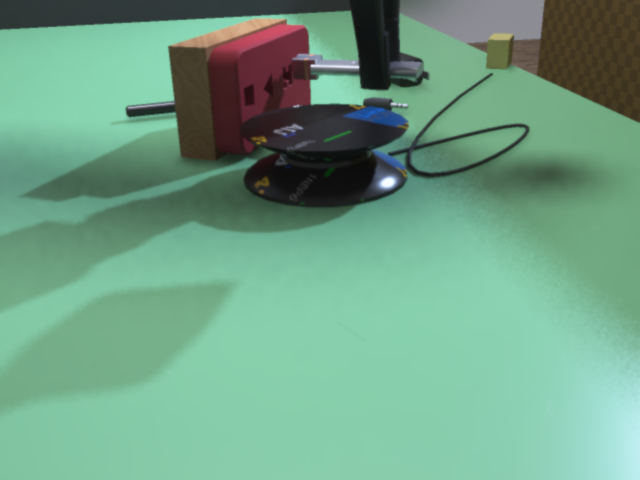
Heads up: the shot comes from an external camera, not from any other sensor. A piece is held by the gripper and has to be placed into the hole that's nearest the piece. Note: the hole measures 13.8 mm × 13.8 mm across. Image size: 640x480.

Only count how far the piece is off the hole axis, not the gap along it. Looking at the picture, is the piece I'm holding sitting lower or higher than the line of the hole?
higher
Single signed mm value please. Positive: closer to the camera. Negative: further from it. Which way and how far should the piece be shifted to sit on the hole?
-3.6
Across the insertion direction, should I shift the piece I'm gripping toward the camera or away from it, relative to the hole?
I should shift it away from the camera.
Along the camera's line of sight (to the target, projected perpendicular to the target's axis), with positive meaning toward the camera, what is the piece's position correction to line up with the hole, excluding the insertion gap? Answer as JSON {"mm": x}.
{"mm": -3.6}
